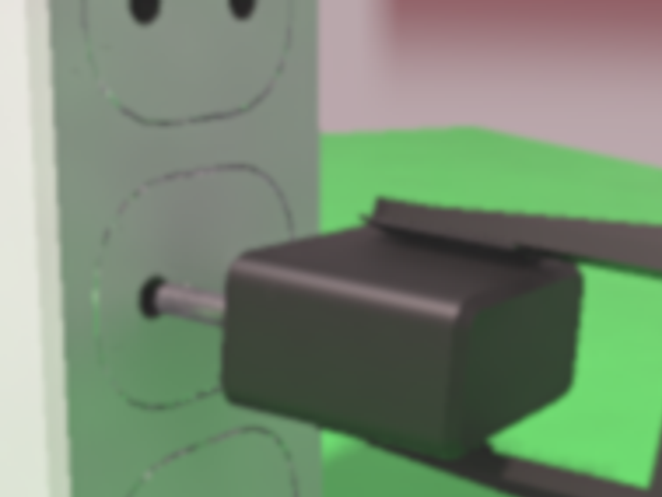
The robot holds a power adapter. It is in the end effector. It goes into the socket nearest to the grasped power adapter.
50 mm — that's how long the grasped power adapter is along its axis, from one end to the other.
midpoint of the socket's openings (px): [202, 284]
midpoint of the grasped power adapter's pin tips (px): [207, 286]
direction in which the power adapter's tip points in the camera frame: [-0.92, -0.18, 0.35]
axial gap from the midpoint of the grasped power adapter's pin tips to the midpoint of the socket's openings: 1.2 mm
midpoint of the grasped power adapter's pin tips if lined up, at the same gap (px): [208, 286]
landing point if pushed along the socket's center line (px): [200, 285]
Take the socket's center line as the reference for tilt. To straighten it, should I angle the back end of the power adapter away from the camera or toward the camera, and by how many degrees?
Toward the camera, 6 degrees
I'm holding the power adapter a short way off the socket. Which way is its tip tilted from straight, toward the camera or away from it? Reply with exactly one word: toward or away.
toward
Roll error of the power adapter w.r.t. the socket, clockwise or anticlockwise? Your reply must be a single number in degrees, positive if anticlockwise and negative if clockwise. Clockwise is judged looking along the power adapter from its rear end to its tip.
-2
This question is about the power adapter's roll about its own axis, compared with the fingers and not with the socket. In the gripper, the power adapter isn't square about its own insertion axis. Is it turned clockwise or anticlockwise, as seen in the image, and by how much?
anticlockwise, 20°
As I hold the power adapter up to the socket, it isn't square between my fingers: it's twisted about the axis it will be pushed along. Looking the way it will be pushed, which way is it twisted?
Counterclockwise
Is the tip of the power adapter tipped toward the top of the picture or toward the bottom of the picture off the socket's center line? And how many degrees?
up, 2°
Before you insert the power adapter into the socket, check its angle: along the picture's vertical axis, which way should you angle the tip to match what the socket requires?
Down
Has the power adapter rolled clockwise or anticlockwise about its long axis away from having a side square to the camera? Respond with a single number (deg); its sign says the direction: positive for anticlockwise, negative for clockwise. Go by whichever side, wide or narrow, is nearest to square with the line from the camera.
16
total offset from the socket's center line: 0.3 mm
